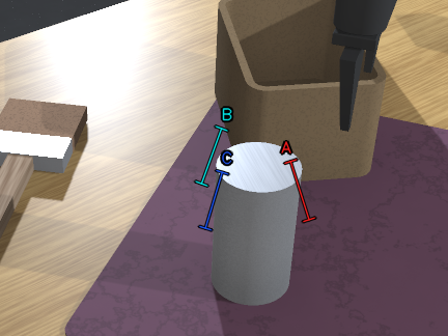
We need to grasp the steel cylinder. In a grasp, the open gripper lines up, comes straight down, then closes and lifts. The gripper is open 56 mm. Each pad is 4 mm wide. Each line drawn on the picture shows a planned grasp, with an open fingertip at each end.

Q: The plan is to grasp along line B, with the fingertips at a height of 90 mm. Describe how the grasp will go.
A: The fingers miss it, and close on air.
